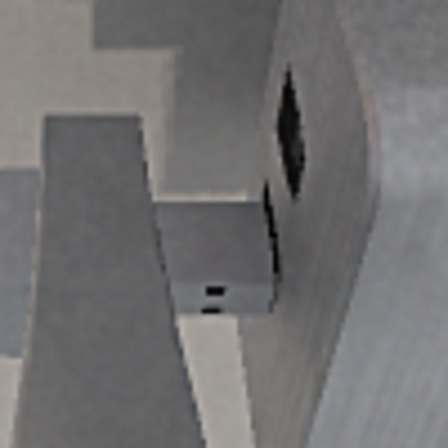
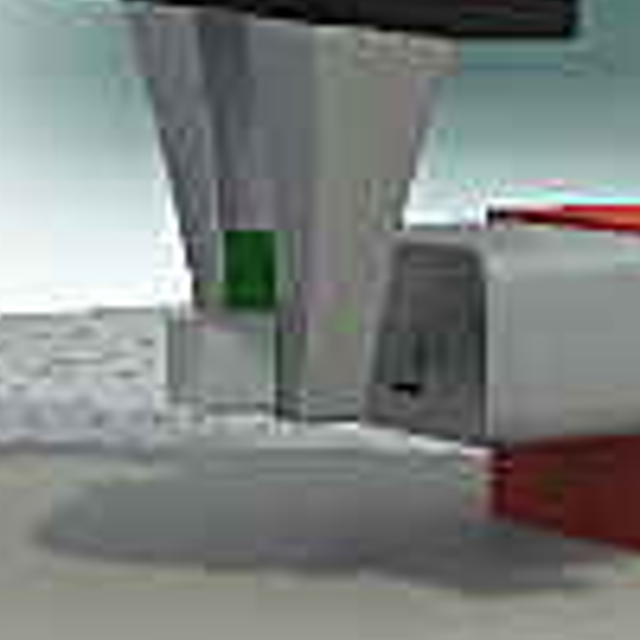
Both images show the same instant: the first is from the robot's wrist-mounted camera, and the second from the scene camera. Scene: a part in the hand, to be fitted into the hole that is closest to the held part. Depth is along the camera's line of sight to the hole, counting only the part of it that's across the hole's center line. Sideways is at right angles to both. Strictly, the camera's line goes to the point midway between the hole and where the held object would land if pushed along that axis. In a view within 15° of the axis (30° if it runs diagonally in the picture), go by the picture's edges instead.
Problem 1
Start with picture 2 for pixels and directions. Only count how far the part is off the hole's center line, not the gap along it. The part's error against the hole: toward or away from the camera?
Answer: Toward

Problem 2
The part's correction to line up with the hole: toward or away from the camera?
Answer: Away

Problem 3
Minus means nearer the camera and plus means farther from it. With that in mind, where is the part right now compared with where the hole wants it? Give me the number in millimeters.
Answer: -1.0 mm

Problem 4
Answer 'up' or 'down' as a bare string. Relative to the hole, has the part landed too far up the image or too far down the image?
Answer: up

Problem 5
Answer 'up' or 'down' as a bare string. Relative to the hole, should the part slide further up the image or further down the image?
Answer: down
